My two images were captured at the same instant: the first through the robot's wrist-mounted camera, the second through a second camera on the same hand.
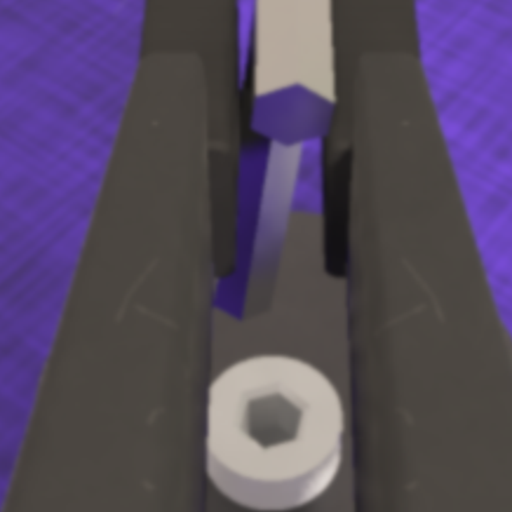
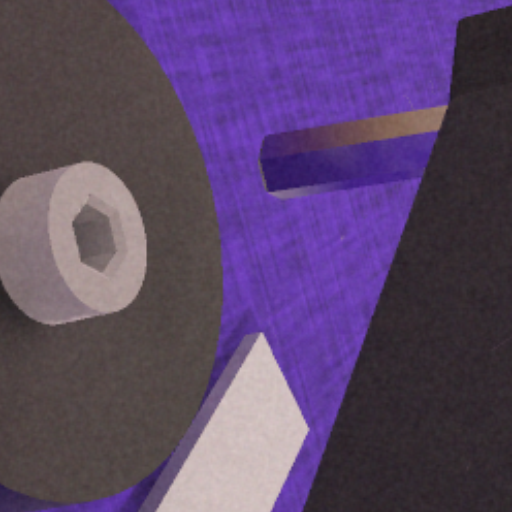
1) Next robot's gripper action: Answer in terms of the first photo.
Tilt the held hex key's tail end 7° to the left, pivoting on its leading end. Roll it 13° clockwise, as seen from its tail end. Shift the held hex key 3 mm to the right and 1 mm toward the viewer. Then guide it straight in.
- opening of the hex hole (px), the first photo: [271, 416]
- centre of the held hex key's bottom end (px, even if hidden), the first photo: [241, 297]
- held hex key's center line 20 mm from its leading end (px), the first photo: [262, 175]
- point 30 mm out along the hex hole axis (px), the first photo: [270, 266]
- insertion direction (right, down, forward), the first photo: [0.00, 0.72, 0.69]
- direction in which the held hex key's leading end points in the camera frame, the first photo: [-0.12, 0.73, 0.67]
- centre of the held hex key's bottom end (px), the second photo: [269, 168]
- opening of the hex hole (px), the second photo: [100, 236]
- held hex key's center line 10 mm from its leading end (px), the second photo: [357, 154]
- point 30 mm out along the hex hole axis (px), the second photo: [338, 180]
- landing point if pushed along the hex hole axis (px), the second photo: [86, 212]
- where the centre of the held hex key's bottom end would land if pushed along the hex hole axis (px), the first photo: [245, 409]
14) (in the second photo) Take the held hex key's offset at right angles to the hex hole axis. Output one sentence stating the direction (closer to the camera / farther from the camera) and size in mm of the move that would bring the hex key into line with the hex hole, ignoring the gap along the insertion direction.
Move it 1 mm farther from the camera.
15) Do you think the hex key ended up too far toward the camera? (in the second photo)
Yes
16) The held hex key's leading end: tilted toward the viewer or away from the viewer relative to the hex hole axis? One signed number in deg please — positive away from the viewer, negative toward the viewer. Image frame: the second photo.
-6
